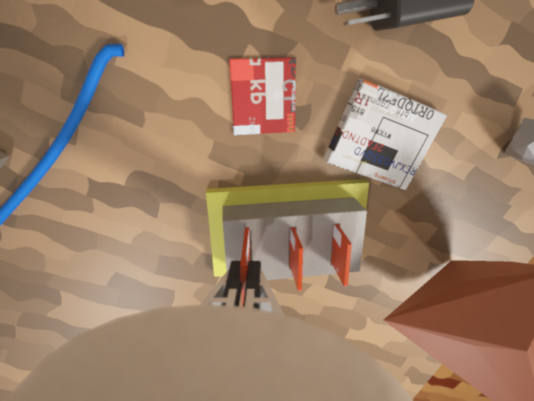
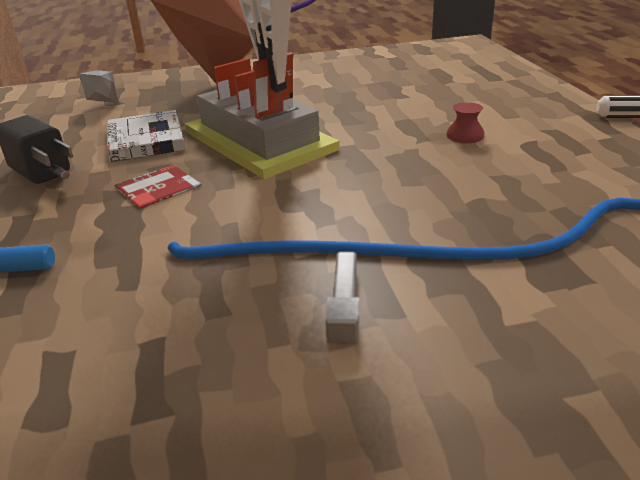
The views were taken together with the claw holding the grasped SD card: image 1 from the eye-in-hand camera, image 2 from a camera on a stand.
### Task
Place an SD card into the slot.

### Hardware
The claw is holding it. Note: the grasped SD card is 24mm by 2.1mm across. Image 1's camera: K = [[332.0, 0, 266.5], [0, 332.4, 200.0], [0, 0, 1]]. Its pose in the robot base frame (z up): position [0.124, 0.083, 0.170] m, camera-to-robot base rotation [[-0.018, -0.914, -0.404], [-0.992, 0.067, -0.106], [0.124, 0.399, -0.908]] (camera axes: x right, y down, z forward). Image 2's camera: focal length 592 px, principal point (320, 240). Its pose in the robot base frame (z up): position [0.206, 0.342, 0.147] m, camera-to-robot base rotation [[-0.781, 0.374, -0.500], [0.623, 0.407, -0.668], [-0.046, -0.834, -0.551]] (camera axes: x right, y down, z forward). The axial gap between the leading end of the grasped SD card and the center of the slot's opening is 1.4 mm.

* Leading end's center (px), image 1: (247, 247)
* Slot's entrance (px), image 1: (248, 252)
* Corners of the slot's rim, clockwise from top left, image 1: (244, 231), (250, 231), (251, 271), (246, 272)
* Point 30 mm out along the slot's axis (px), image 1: (253, 289)
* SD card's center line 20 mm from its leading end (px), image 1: (245, 271)
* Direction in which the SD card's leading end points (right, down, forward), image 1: [0.00, -0.41, 0.91]
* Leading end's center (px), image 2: (274, 113)
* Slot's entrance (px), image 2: (279, 113)
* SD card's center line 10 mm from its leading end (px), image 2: (274, 96)
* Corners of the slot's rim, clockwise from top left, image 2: (259, 119), (295, 107), (298, 108), (262, 120)
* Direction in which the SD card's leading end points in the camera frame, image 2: [-0.04, 0.78, 0.63]
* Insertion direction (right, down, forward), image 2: [0.05, 0.83, 0.55]
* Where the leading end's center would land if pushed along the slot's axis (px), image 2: (274, 115)
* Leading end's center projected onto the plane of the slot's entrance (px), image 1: (247, 246)
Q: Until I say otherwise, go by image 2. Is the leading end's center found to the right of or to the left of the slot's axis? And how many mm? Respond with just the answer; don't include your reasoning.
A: 2.8 mm left
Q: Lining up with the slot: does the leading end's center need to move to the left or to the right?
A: Right
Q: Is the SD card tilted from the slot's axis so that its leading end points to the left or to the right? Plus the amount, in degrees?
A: 4° left
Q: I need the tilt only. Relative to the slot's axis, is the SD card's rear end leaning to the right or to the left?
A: Right
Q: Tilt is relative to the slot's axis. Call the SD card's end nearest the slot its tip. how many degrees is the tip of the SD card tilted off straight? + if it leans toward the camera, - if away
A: -6°
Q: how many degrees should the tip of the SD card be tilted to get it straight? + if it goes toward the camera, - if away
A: +6°
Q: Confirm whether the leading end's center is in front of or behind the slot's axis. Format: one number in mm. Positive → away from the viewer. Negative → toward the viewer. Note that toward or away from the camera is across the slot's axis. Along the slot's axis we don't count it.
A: -2.2
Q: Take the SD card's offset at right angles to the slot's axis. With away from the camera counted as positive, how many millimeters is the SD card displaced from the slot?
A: -2.2 mm
